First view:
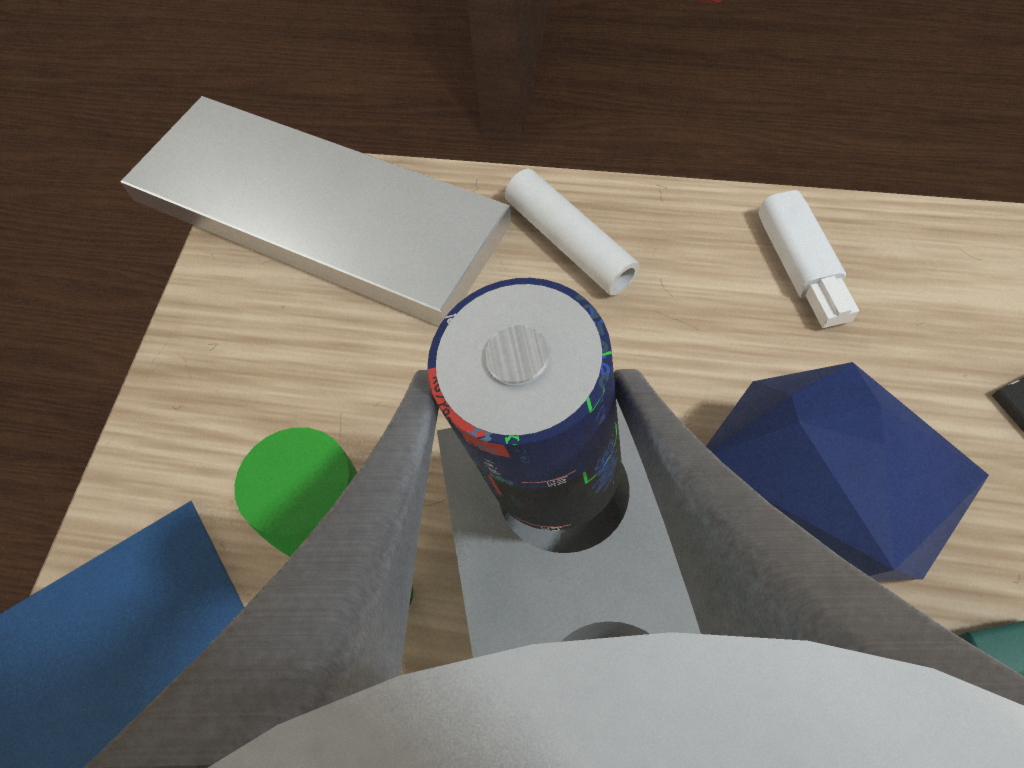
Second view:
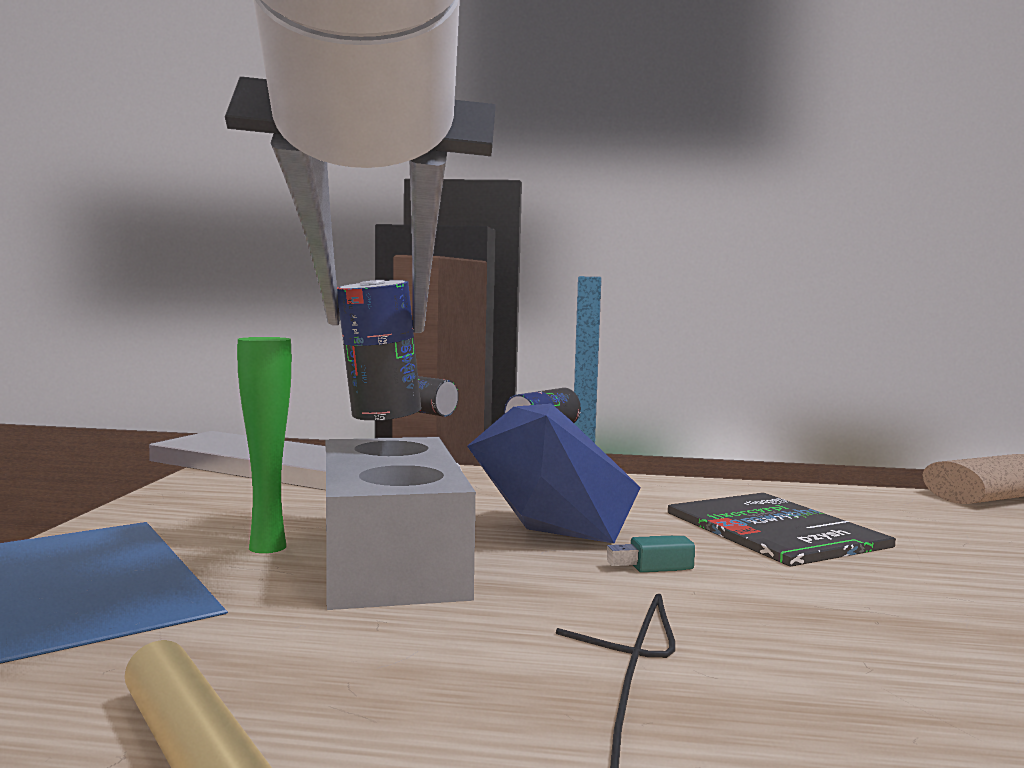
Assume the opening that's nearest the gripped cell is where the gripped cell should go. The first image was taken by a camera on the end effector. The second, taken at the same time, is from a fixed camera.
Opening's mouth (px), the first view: (563, 488)
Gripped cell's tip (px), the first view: (554, 465)
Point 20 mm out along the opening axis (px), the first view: (563, 459)
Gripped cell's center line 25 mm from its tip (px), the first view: (542, 429)
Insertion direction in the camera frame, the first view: [0.05, 0.48, 0.88]
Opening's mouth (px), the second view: (391, 448)
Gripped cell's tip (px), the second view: (386, 412)
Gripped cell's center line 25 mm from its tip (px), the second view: (381, 360)
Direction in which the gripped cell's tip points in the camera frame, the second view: [0.08, 0.98, 0.21]
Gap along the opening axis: 17.6 mm
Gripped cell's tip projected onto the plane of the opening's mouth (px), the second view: (386, 448)
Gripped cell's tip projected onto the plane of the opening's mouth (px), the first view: (554, 490)
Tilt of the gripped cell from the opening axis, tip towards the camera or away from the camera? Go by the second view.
Away
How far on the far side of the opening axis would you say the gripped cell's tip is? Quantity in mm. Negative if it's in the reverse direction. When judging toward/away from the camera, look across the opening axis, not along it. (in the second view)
-0.2
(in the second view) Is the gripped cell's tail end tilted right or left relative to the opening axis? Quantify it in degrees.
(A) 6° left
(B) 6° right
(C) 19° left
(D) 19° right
A
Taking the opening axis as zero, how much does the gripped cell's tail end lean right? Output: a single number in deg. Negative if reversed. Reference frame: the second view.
-6
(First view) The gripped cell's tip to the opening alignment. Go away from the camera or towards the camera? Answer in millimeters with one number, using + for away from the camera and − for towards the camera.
+0.6
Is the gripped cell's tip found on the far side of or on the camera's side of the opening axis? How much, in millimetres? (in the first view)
0.6 mm to the camera's side
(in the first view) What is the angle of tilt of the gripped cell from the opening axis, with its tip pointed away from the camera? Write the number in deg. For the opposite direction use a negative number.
+4
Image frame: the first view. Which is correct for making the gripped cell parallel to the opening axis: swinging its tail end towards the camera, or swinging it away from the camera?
Away
